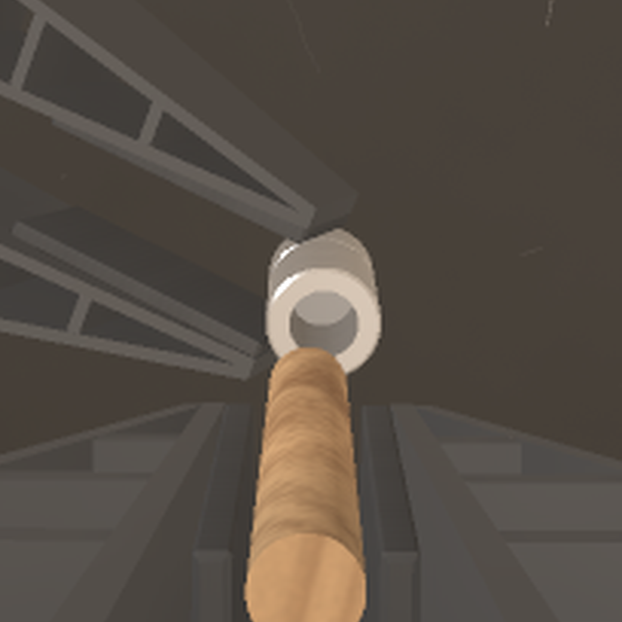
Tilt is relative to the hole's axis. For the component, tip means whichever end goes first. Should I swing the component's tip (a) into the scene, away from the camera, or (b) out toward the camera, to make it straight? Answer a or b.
b

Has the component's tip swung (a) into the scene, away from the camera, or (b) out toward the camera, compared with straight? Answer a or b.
a

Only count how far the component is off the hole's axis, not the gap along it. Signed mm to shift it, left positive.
-2 mm

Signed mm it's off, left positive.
2 mm

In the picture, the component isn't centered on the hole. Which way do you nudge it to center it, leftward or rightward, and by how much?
Rightward, 2 mm
